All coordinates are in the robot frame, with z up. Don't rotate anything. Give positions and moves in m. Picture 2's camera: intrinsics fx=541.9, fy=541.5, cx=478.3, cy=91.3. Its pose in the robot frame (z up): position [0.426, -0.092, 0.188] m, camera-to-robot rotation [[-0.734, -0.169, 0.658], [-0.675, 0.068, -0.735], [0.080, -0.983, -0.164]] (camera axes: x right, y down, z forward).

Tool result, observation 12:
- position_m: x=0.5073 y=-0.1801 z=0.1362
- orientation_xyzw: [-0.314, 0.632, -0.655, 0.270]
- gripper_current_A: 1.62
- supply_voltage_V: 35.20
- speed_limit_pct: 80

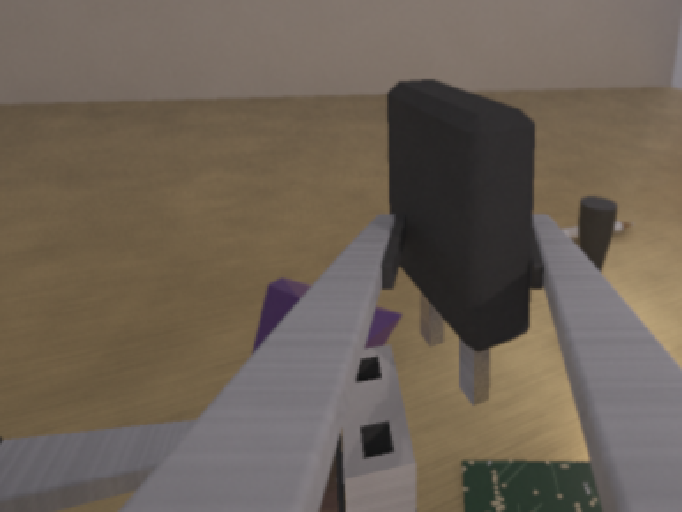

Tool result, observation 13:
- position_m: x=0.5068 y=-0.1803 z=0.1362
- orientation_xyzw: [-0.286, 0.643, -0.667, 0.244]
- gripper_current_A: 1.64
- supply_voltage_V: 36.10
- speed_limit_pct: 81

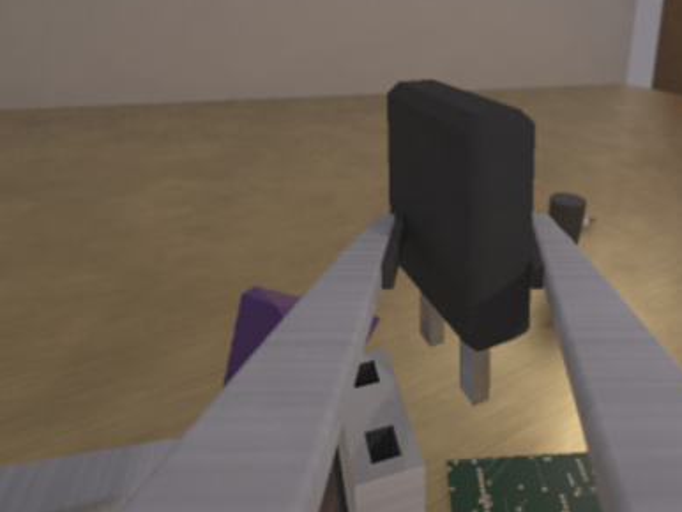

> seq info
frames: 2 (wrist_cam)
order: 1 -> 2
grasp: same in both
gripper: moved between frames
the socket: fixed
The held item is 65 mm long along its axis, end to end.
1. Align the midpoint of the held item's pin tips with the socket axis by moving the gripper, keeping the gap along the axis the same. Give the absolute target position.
x=0.5148 y=-0.1636 z=0.1349
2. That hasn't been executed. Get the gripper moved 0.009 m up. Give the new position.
x=0.5068 y=-0.1803 z=0.1452
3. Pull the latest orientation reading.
[-0.286, 0.643, -0.667, 0.244]
